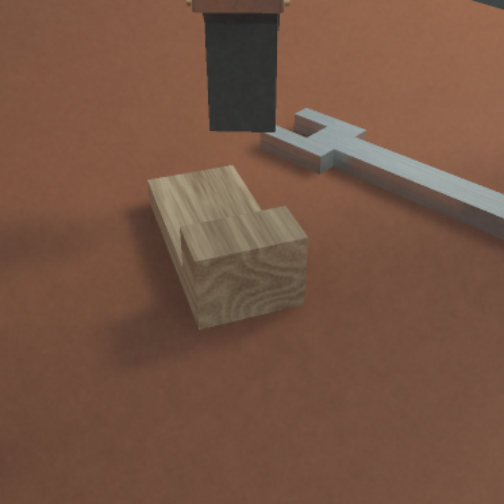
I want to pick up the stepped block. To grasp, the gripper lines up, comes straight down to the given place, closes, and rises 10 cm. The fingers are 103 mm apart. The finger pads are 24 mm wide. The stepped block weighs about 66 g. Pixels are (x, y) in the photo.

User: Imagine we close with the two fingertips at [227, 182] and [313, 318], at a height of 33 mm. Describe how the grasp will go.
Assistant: It's held firmly, and lifts cleanly.
